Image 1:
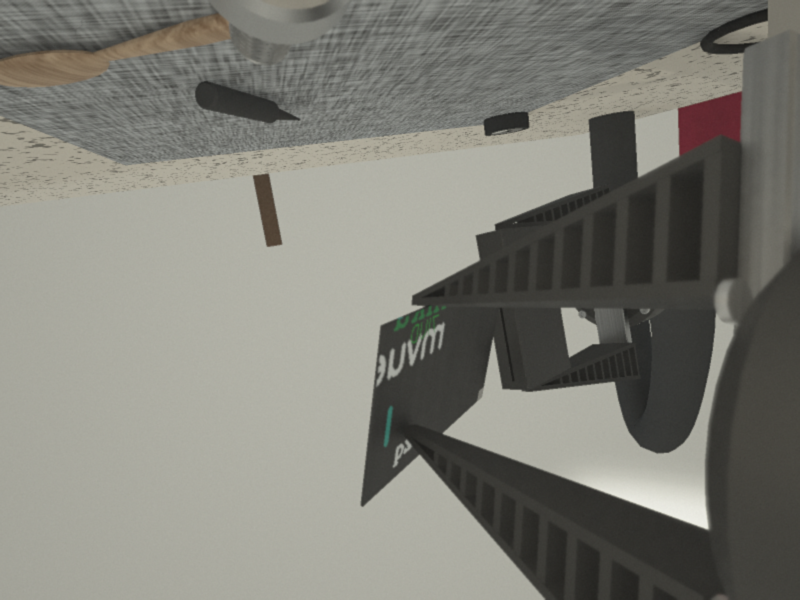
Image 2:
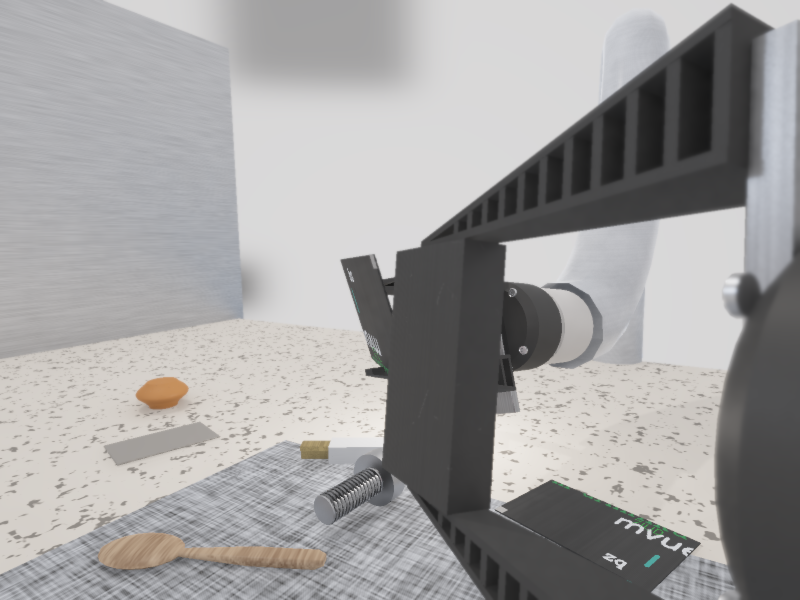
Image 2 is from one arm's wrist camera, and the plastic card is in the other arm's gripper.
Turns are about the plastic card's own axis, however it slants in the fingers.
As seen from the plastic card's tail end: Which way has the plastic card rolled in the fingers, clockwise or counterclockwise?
clockwise

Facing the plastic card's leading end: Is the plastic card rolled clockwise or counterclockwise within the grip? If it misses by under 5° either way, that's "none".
counterclockwise

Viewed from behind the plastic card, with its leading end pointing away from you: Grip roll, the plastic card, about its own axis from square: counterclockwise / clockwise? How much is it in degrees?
13° clockwise

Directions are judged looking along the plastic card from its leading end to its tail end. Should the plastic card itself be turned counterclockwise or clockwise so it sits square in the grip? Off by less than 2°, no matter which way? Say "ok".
clockwise
